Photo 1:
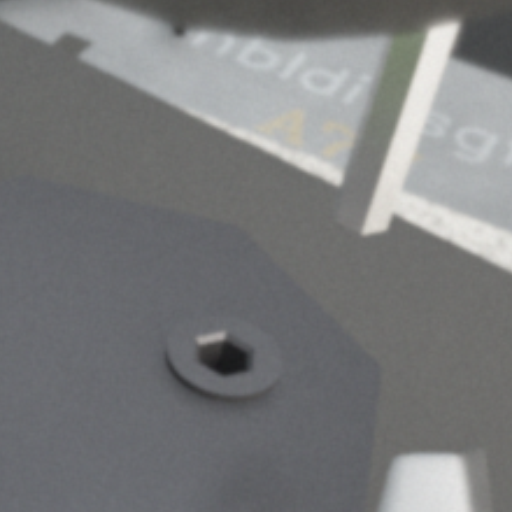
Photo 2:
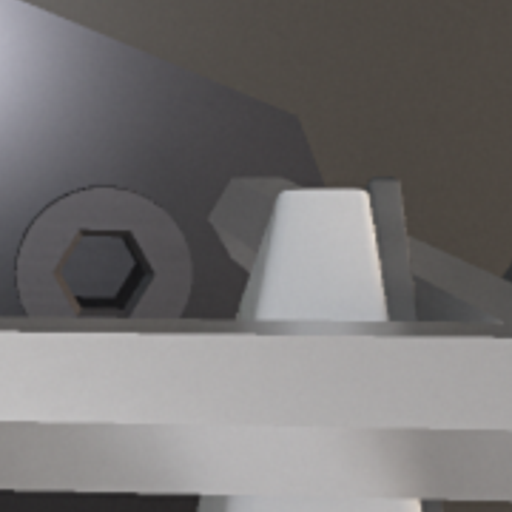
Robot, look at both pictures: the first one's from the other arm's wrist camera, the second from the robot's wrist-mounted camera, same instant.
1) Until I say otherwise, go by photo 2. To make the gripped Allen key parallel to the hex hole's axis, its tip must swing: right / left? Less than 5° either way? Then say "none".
none
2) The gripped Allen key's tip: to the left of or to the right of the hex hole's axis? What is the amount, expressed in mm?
right, 8.0 mm
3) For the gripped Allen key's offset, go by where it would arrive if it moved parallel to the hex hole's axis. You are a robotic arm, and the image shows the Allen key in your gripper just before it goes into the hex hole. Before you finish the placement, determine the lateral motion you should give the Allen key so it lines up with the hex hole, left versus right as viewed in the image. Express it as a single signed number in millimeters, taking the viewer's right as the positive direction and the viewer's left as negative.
-8.0 mm
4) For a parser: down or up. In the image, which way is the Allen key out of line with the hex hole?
up
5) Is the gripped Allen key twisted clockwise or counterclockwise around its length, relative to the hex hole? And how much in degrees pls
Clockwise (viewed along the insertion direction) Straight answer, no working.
counterclockwise, 1°
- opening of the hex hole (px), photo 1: (224, 354)
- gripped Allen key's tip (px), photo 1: (358, 219)
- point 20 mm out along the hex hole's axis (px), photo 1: (263, 218)
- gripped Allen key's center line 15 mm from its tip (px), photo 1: (398, 99)
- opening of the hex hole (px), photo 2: (103, 273)
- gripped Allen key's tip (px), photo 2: (255, 217)
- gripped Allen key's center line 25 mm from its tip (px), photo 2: (332, 265)
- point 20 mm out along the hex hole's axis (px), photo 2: (133, 310)
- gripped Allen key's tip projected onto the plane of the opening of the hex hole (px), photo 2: (207, 192)
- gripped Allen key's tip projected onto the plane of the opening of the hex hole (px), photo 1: (310, 357)
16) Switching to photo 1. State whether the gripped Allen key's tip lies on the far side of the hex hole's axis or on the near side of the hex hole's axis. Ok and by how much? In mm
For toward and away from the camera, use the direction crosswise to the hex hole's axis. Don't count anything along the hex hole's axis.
far side, 3.8 mm
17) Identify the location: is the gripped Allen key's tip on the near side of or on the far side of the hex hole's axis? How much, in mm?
far side, 3.8 mm
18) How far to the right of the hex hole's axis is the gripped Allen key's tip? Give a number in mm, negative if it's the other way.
9.7
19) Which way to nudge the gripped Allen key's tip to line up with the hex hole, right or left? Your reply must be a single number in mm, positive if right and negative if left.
-9.7
